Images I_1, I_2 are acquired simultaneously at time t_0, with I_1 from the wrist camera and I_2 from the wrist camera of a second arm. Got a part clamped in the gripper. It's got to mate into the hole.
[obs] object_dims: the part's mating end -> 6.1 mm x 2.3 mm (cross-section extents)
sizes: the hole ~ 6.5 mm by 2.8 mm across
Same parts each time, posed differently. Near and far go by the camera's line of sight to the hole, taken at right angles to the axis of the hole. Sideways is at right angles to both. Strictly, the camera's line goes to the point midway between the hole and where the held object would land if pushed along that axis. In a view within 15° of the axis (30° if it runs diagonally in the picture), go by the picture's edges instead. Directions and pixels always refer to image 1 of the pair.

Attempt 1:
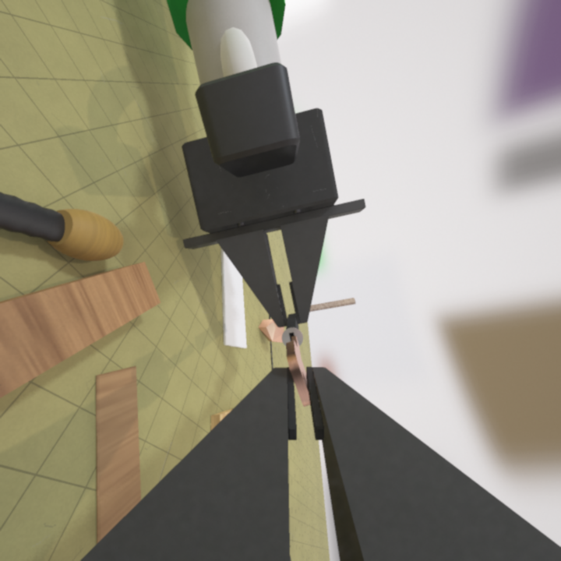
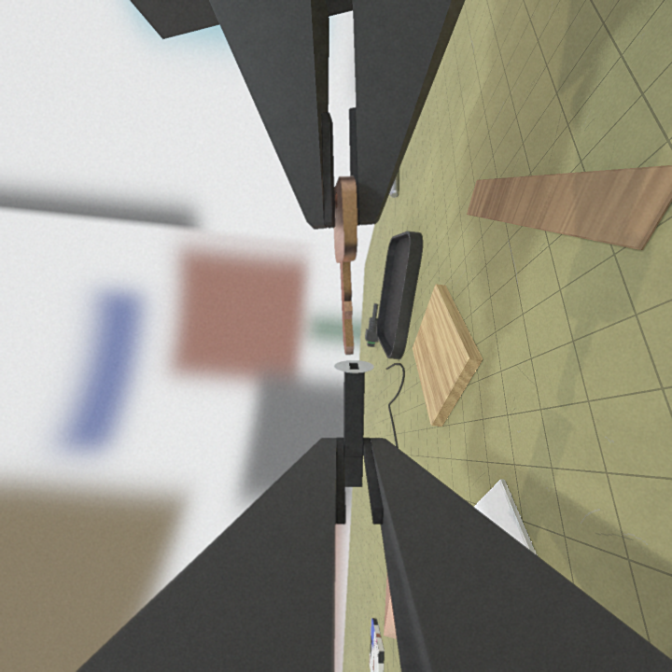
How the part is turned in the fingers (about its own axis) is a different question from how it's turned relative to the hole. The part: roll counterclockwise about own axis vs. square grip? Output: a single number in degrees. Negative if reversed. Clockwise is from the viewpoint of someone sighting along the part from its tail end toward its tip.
18

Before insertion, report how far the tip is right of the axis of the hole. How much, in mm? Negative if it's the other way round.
1.4

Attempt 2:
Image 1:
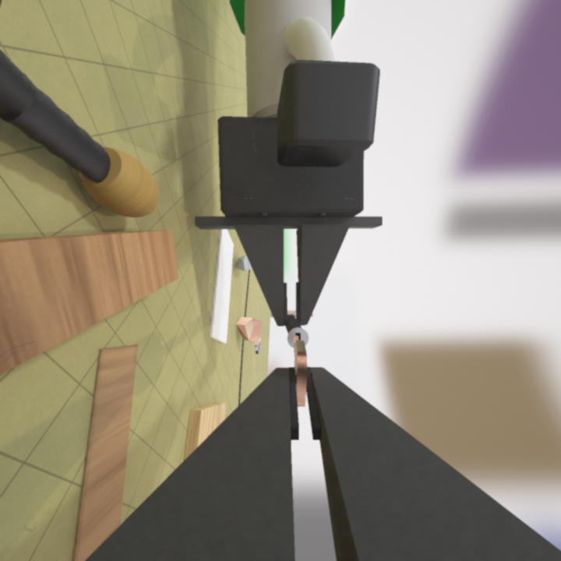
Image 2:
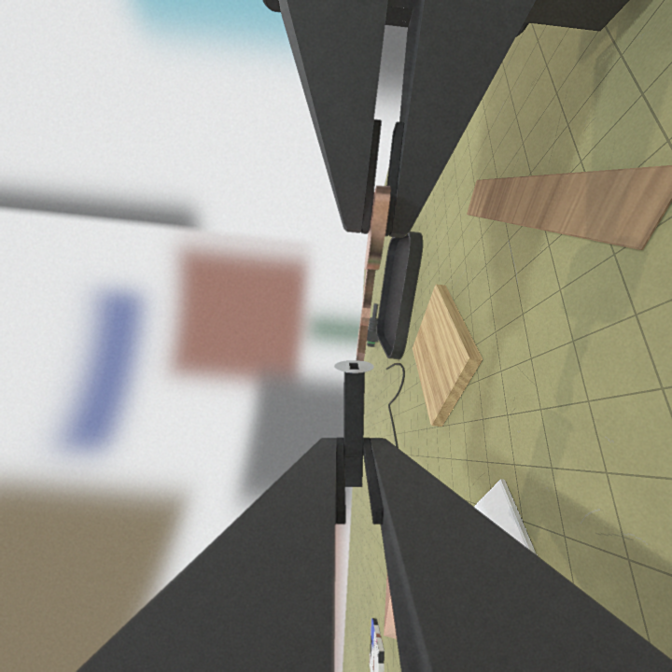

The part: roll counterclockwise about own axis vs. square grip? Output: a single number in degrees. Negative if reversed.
-3

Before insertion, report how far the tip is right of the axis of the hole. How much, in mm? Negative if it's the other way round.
-1.4
